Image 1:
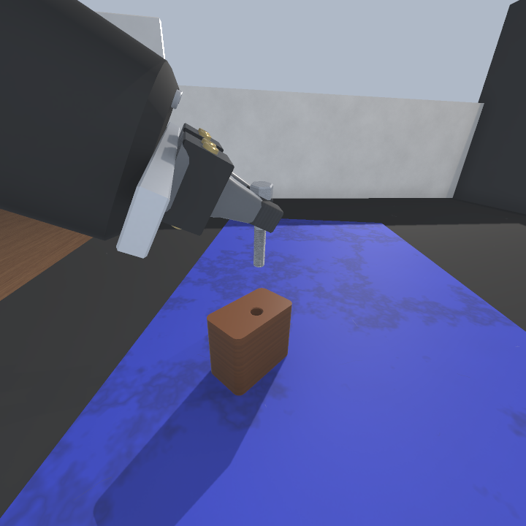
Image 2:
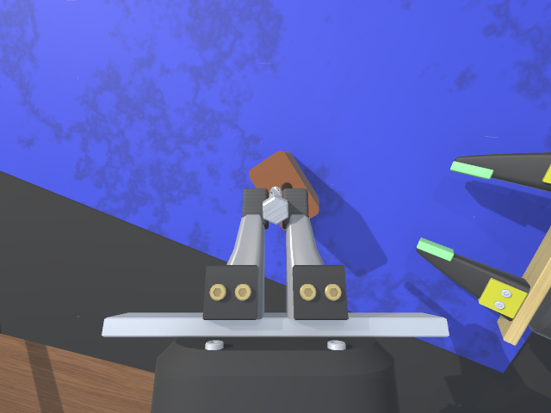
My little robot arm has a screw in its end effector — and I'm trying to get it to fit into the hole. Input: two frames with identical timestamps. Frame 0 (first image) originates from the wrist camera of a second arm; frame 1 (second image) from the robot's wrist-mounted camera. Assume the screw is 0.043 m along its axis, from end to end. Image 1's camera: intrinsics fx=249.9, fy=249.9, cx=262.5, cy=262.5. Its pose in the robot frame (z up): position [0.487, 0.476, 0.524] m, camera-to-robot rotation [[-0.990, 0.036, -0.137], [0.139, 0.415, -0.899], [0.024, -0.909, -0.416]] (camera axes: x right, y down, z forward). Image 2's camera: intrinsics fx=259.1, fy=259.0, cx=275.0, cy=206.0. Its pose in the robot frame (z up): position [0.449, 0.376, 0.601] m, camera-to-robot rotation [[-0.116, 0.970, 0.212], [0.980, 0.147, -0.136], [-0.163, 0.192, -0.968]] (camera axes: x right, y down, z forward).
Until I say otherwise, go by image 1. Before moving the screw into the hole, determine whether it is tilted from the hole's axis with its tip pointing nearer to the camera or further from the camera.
Further
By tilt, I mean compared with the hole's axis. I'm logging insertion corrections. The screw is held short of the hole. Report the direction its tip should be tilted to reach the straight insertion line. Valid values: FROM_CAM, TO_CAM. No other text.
TO_CAM
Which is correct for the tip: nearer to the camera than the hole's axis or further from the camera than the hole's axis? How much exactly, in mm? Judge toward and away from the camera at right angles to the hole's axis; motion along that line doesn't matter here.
3 mm further
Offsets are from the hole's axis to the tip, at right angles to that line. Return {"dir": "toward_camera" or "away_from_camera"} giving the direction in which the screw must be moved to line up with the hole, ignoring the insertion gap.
{"dir": "toward_camera"}
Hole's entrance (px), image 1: (256, 311)
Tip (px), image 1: (258, 264)
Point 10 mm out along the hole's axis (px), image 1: (256, 296)
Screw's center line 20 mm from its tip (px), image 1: (260, 230)
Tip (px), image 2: (275, 191)
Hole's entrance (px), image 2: (287, 188)
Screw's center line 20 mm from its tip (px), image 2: (275, 199)
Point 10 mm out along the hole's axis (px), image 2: (285, 190)
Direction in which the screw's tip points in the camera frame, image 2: [0.00, -0.22, 0.97]
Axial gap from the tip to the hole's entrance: 28 mm
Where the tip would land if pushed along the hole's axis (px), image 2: (282, 185)
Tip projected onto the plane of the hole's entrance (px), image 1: (258, 308)
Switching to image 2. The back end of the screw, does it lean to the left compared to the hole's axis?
No
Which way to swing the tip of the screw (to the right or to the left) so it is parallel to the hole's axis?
Right
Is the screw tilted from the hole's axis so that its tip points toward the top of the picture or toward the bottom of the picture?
Up
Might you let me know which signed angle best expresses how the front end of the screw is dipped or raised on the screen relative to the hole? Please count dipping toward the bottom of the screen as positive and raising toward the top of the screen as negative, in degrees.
-2°
